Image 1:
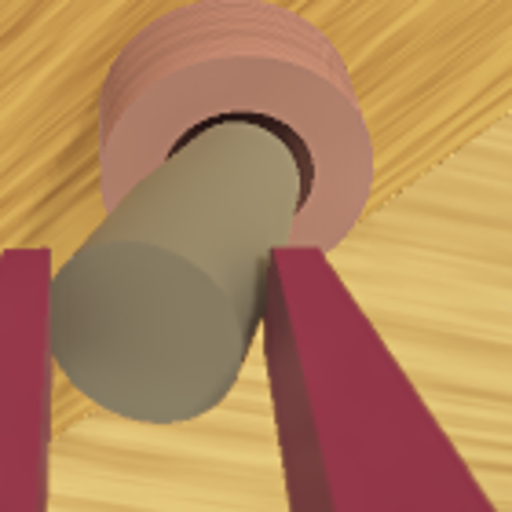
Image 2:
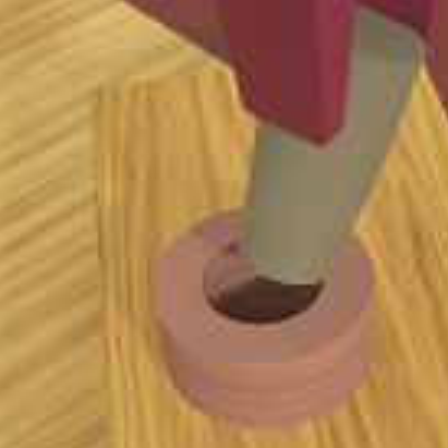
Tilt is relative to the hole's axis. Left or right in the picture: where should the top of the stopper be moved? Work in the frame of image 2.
Left

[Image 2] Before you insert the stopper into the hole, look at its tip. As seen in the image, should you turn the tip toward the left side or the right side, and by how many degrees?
The right side, 19.0 degrees

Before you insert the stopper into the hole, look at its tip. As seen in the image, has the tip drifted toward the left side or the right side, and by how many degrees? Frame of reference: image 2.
The left side, 19.0 degrees

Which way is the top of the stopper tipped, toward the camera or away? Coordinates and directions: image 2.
away

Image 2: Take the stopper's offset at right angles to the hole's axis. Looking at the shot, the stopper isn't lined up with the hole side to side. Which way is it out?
Right

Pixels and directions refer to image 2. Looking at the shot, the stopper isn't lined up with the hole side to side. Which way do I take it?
Left

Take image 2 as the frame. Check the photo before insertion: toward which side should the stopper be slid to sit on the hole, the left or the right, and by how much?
The left, 3 mm

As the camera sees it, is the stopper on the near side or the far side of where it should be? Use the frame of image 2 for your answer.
the near side

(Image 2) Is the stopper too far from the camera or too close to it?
Too close to the camera, by 2 mm.

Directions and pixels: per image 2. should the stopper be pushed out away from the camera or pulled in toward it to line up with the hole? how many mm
pushed out away from the camera, 2 mm
